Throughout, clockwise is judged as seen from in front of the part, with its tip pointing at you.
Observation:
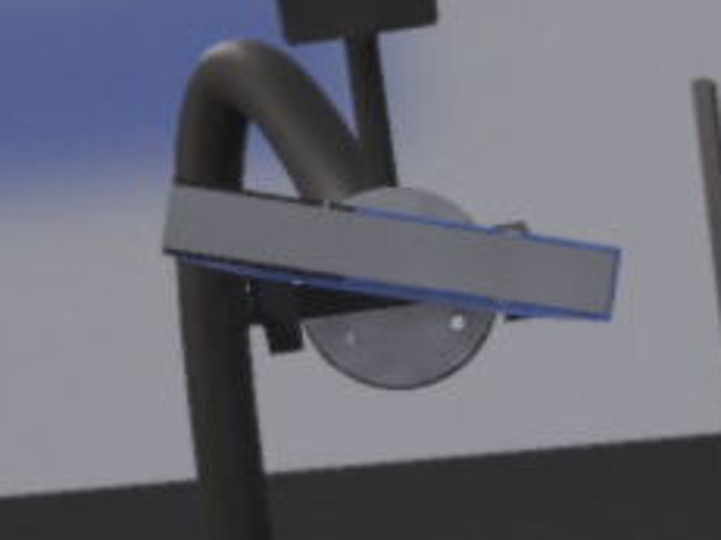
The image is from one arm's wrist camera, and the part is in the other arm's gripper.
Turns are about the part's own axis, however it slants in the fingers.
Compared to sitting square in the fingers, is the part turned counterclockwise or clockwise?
clockwise

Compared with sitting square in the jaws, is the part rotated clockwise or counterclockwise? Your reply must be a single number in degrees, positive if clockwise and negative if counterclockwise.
16
